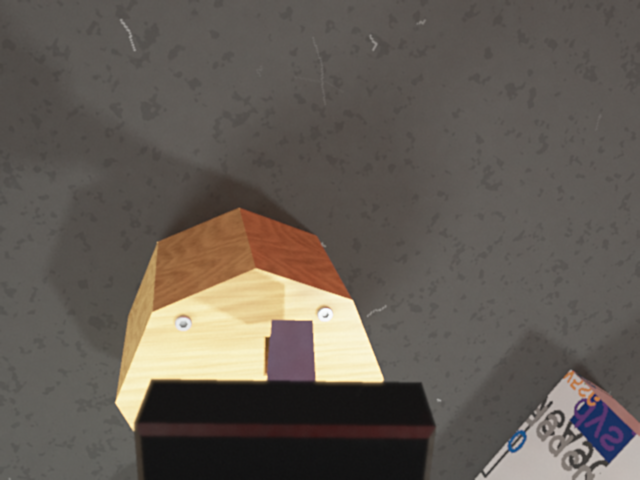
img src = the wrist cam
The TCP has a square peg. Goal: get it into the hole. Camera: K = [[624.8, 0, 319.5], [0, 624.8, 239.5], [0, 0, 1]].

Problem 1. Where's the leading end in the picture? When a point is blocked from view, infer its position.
[291, 336]
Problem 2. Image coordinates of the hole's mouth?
[286, 354]
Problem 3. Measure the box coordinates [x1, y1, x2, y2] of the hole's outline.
[264, 334, 308, 374]
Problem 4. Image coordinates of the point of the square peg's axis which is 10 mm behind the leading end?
[291, 357]
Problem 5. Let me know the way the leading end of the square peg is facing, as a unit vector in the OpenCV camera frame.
[-0.03, -0.35, 0.93]
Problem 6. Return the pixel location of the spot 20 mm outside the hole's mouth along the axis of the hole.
[298, 396]
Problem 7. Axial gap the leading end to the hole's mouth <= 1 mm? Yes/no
No
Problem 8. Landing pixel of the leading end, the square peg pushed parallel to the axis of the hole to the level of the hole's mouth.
[285, 317]
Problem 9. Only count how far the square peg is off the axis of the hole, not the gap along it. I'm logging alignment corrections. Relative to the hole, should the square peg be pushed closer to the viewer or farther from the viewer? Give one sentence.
It should be pushed farther from the viewer.
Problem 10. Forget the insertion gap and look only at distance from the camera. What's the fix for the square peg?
Move it away from the camera.
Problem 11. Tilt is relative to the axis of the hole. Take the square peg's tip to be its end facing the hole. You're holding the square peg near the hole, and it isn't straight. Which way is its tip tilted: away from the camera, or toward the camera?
away
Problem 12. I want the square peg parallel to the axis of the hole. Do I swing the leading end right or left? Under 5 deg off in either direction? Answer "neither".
Left
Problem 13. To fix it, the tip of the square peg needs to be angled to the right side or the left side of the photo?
It needs to be angled to the left side.
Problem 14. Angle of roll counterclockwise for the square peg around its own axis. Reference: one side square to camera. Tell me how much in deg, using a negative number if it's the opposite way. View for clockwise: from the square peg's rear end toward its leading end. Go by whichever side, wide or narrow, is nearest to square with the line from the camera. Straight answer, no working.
-1
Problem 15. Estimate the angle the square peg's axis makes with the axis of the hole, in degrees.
10
